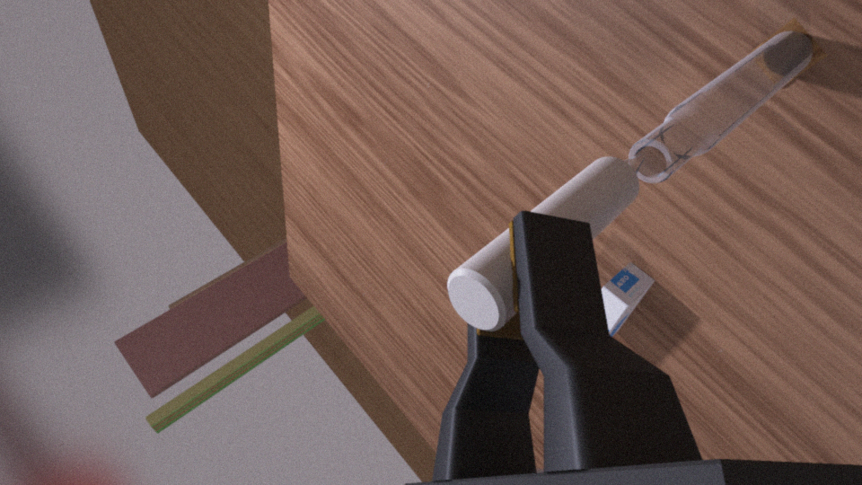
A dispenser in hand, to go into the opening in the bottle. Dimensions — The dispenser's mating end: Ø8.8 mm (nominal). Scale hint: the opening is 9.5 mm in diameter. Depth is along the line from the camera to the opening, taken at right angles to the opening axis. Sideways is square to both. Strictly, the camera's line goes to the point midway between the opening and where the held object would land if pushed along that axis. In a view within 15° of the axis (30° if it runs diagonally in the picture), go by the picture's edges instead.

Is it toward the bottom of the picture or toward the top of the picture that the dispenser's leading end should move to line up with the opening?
Down

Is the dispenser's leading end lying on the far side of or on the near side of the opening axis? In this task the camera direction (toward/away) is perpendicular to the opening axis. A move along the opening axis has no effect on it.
Far side

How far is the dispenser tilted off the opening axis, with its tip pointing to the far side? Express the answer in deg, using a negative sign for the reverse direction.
3.3

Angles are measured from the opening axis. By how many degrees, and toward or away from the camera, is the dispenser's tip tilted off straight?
3.3 degrees, away from the camera.
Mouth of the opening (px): (649, 162)
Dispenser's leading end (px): (641, 157)
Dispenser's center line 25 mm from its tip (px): (599, 193)
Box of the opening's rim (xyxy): [633, 146, 666, 177]
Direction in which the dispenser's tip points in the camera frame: [0.66, -0.47, 0.59]
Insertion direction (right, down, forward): [0.70, -0.47, 0.54]
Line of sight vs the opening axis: 34.6 degrees
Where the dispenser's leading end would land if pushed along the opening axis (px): (641, 157)
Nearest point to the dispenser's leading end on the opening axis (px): (649, 162)
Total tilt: 3.8 degrees
